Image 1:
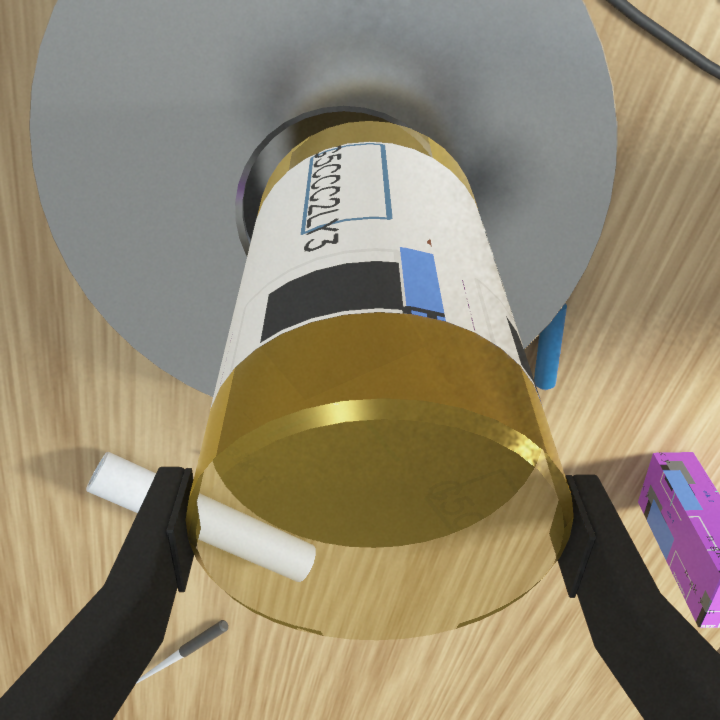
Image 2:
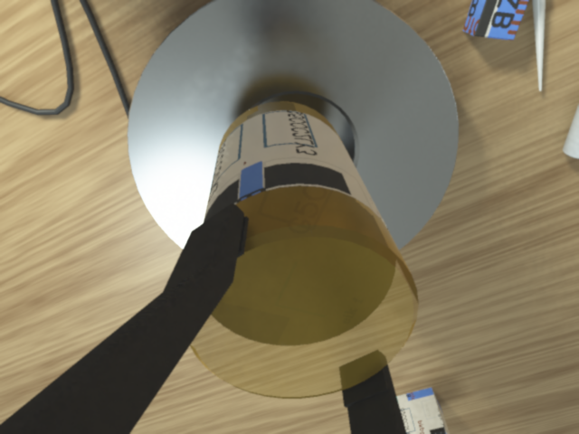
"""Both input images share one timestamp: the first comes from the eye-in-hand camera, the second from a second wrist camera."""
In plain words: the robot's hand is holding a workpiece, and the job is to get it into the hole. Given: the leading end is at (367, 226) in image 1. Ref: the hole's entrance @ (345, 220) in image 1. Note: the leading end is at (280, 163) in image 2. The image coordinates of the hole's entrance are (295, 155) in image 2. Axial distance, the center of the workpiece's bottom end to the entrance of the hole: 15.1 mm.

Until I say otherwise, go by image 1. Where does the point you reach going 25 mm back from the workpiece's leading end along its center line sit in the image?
(369, 270)
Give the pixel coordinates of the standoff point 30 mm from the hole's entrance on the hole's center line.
(343, 261)
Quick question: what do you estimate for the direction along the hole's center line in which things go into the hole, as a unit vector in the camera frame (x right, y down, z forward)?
[-0.01, -0.56, 0.83]
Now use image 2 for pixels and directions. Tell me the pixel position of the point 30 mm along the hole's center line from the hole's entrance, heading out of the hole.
(296, 182)
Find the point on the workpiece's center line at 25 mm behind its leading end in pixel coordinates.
(283, 185)
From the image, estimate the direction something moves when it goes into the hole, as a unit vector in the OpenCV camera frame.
[-0.01, -0.56, 0.83]
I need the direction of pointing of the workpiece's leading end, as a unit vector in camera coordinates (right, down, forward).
[-0.07, -0.51, 0.85]
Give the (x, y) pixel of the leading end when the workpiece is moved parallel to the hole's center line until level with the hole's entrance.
(281, 150)
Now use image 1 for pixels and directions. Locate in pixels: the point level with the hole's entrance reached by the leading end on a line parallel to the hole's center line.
(366, 207)
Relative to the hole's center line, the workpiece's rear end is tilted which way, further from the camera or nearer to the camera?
further
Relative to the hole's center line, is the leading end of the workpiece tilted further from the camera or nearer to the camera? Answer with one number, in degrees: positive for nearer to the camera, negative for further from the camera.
5
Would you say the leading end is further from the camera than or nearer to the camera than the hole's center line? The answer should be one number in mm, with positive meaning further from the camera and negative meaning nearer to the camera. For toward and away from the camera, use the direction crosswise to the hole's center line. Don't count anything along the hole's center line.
-4
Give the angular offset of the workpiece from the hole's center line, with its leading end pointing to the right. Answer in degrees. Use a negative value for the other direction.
0
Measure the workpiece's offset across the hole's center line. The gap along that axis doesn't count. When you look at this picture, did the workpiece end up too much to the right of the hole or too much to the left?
right
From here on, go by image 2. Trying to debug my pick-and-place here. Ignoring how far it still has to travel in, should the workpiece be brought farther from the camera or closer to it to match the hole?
Farther
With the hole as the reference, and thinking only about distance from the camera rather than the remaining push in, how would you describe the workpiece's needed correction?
Further from the camera
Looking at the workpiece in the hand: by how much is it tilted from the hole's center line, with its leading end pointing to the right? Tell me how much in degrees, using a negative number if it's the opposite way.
-4
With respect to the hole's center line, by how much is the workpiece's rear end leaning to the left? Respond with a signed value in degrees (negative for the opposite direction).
-4
